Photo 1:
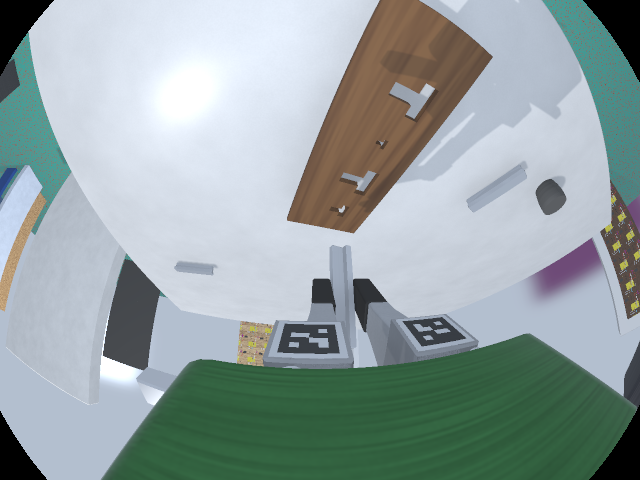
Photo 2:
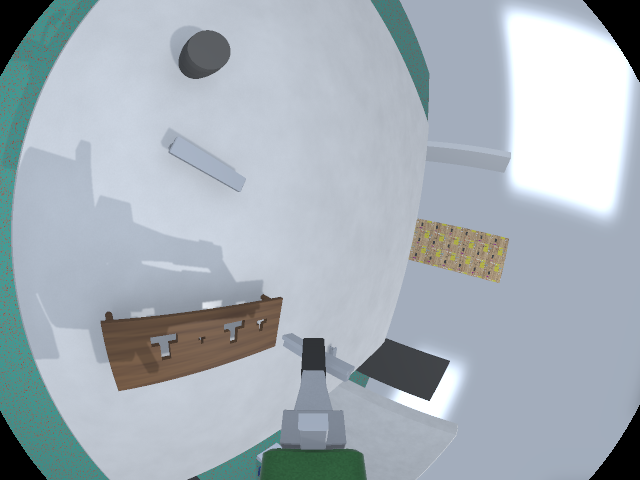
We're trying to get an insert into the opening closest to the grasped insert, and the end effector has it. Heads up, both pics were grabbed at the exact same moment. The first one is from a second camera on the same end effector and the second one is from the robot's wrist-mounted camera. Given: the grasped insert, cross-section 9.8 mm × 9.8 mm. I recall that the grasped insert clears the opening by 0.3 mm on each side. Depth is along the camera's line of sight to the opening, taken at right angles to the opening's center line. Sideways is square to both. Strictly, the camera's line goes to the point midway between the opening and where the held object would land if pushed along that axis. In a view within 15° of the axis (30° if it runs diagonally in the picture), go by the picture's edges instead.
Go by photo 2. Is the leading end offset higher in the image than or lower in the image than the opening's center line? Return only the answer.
higher
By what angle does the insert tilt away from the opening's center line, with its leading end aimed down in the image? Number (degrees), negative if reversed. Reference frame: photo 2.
0
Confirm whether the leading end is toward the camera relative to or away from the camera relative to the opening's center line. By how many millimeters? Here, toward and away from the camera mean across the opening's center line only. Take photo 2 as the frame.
1.8 mm away
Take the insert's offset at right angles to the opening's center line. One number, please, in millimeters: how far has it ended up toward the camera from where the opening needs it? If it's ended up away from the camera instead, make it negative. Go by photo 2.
-1.8 mm
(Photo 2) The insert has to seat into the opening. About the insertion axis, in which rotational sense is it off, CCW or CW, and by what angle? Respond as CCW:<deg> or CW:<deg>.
CW:8
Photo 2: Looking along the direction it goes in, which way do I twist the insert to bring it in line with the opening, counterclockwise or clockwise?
Twist it 8° counterclockwise.
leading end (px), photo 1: [338, 247]
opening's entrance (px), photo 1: [338, 210]
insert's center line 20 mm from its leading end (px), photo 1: [339, 281]
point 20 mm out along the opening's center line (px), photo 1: [339, 238]
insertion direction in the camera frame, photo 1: [0.00, -0.86, 0.51]
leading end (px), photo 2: [285, 339]
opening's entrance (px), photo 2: [261, 325]
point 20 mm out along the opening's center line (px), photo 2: [279, 337]
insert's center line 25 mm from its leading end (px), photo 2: [312, 355]
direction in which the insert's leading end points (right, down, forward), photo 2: [-0.79, -0.21, 0.57]
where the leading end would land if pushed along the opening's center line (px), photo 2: [263, 325]
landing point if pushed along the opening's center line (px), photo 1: [336, 212]
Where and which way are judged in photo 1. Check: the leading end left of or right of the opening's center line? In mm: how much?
1.0 mm left
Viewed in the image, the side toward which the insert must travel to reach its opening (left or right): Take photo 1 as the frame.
Right
